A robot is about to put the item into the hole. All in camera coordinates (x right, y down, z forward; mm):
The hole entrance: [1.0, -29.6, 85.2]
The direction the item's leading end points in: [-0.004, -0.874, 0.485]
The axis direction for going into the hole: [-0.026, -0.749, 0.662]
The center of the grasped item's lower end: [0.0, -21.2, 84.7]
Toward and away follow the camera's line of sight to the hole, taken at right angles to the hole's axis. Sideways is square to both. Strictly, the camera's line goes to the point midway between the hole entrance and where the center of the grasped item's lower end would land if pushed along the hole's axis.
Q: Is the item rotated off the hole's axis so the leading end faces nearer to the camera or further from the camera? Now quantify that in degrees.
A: nearer, 12 degrees

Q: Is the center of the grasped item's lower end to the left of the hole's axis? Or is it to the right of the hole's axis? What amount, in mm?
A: left, 1.5 mm

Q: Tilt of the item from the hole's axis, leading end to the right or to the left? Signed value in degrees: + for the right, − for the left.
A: 2

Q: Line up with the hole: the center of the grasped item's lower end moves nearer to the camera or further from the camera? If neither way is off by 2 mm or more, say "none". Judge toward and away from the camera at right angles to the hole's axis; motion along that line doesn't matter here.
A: nearer
